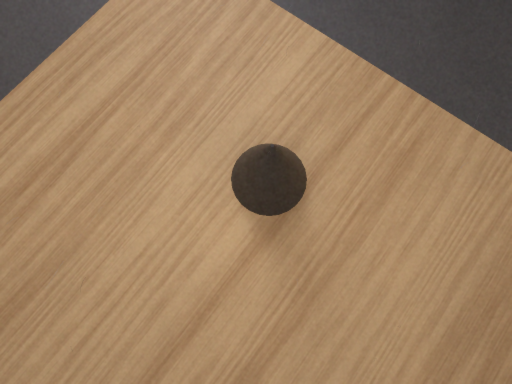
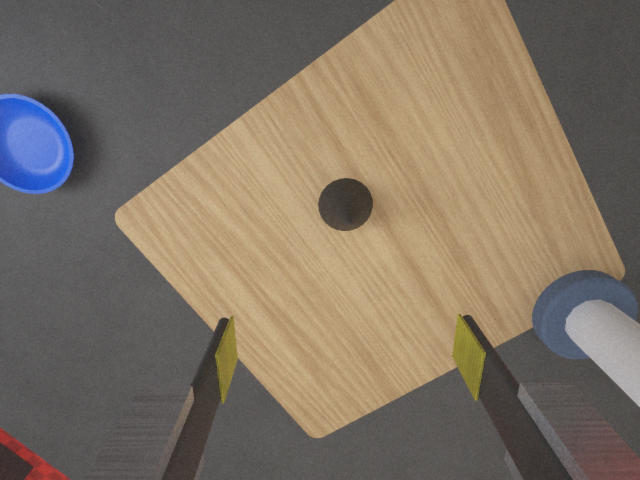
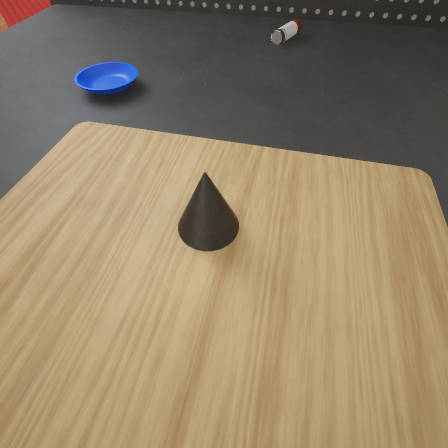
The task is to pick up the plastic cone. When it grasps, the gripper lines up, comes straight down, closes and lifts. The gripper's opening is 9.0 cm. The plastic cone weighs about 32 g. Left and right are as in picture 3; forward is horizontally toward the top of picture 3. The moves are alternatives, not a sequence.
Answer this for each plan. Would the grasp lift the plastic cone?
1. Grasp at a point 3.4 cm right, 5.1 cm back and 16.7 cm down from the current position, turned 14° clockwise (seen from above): No.
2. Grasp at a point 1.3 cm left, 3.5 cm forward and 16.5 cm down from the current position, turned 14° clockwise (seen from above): No.
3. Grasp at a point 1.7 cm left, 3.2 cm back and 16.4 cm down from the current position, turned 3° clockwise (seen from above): No.
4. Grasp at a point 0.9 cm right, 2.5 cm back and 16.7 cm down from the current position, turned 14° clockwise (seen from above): Yes.
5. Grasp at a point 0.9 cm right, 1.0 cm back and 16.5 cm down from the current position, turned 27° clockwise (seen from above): Yes.
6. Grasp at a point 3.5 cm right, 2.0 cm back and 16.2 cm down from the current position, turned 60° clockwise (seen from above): No.
